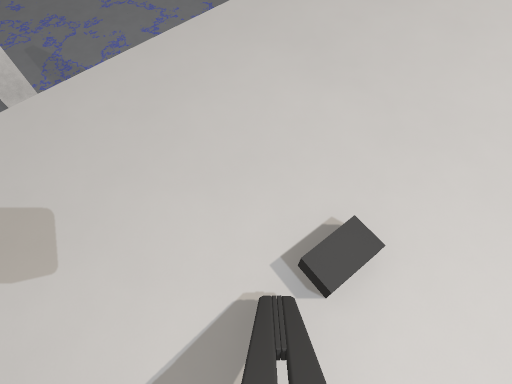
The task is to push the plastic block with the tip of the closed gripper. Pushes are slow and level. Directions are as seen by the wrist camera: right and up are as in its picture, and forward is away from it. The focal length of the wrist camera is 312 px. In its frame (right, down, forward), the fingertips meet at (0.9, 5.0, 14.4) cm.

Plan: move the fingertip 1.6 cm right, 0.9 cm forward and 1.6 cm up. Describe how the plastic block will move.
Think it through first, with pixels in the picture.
The push goes from (276, 300) to (307, 261).
In the picture, it goes mostly up.
The center of mass is at (340, 255).
The push's line passes left of the center of mass.
Pushing up, left of the center of mass, turns it clockwise.
Answer: It slides, and turns clockwise by about 5° (seen from above).
